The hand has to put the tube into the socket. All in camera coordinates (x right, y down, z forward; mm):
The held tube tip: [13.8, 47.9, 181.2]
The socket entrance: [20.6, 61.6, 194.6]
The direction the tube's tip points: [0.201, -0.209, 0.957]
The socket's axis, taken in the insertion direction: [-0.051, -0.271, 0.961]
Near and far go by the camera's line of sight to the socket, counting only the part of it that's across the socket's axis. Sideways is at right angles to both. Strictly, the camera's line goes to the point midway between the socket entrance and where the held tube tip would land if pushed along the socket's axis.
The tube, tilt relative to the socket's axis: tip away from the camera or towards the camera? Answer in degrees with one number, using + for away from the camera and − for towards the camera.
+7
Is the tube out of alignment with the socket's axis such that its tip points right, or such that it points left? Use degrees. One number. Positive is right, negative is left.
+13
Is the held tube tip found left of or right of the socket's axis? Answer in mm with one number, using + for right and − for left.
-3.0
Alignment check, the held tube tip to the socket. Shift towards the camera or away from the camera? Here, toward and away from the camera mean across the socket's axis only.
Away
